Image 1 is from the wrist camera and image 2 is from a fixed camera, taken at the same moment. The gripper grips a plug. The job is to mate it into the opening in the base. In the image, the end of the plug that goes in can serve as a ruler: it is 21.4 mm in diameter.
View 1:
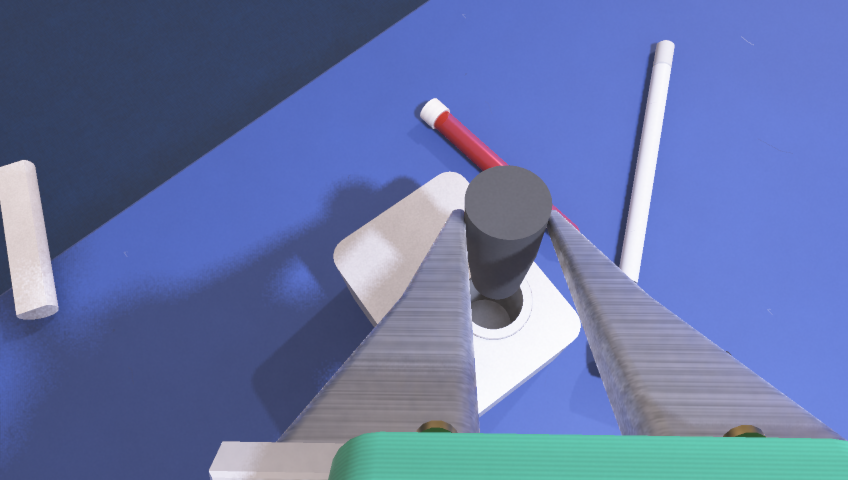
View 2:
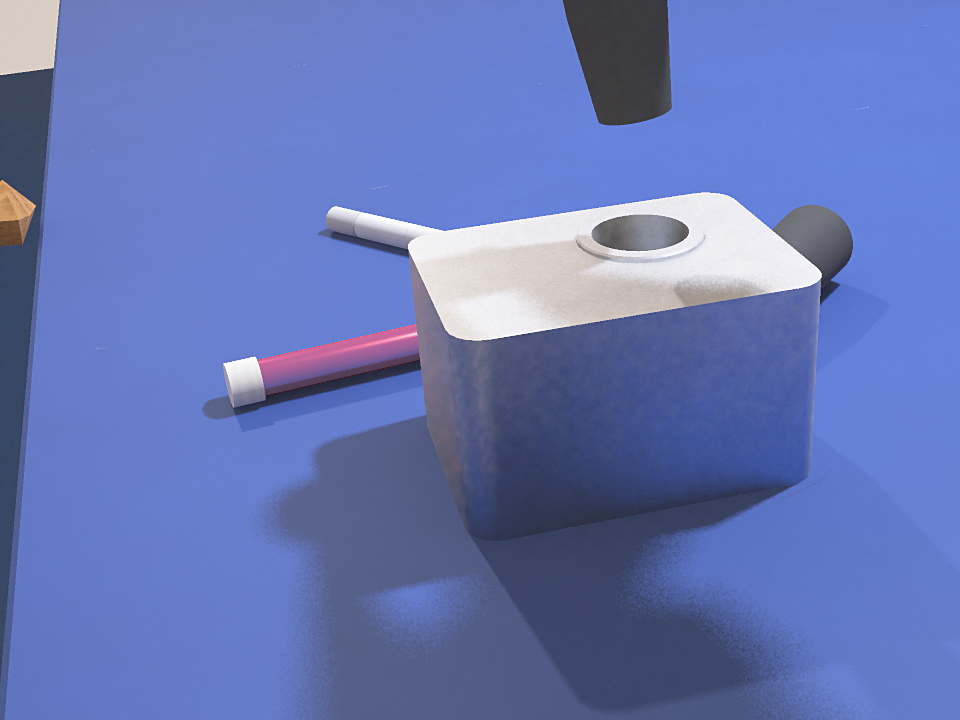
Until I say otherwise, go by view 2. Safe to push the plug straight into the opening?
Not yet. Swing the plug's upper end 9° right and 3° to the near side, pivoting on its leading end. Move the plug 0.07 cm right. Then slide it straight in.
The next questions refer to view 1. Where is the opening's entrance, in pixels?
(492, 298)
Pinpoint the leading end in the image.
(496, 276)
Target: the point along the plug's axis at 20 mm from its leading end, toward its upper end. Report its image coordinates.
(501, 247)
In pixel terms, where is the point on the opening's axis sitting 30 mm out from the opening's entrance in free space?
(499, 275)
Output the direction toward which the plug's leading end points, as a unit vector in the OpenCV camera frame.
[0.03, 0.48, 0.88]
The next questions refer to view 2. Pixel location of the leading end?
(634, 113)
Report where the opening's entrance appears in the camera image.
(639, 232)
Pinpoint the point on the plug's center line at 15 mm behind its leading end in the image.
(623, 45)
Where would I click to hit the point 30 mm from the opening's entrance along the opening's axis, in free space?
(637, 103)
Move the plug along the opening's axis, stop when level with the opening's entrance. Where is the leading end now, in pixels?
(636, 232)
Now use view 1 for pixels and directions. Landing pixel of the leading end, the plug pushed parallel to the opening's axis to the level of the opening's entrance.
(490, 297)
